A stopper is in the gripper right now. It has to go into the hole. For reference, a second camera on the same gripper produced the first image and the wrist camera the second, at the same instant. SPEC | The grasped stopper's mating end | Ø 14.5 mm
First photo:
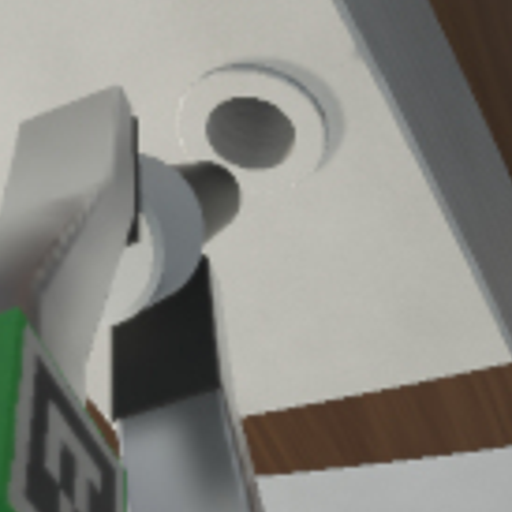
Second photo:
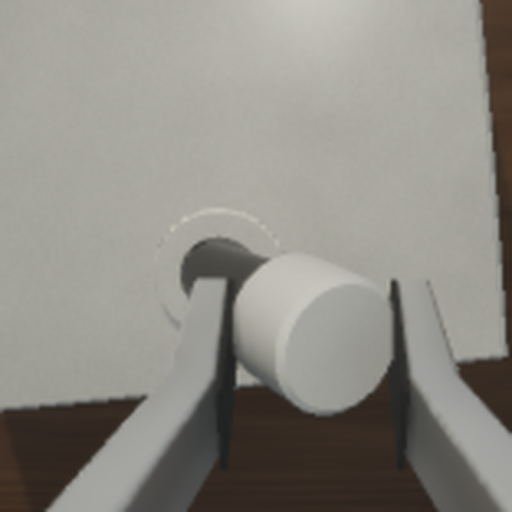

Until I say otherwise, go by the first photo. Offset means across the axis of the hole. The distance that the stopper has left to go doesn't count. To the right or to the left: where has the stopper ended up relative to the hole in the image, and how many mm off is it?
To the left, 3.6 mm

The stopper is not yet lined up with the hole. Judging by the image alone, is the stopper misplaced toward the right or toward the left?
Toward the left

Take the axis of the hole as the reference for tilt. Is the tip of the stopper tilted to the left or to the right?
The tip is tilted to the right.

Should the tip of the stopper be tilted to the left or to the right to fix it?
The tip should be tilted to the left.

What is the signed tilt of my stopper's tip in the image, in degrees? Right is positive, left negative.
17°

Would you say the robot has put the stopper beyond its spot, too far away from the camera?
Yes

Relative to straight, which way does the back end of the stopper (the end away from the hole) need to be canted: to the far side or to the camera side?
Far side

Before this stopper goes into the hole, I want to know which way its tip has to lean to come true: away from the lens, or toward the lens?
Toward the lens
